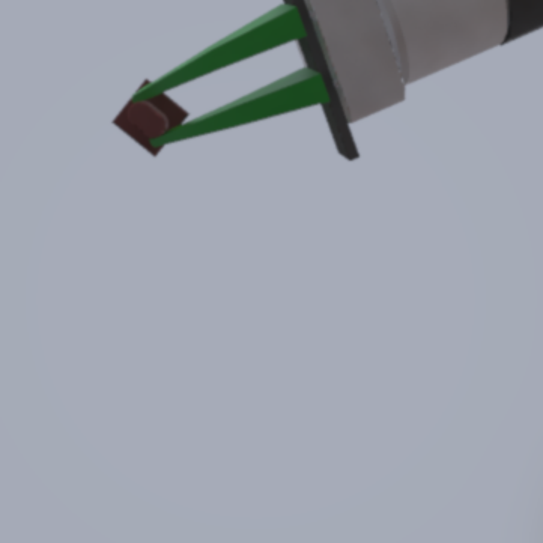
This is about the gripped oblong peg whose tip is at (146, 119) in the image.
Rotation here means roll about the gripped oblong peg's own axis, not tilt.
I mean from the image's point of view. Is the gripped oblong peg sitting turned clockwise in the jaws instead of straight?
no

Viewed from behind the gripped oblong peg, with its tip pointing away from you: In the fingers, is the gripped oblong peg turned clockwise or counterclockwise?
clockwise
